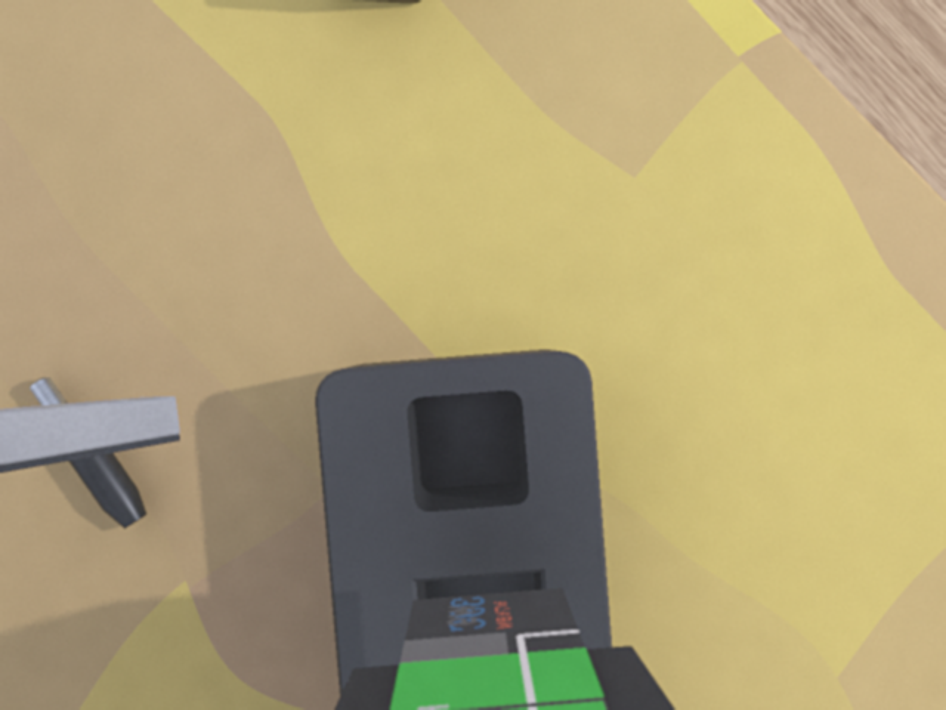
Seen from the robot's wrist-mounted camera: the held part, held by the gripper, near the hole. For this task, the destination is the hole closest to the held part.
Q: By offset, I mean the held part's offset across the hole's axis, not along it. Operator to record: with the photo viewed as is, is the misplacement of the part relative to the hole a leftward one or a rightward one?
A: Rightward
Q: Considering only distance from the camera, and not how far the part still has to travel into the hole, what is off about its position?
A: It is too close to the camera
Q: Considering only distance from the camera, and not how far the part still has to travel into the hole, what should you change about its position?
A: Move it farther from the camera
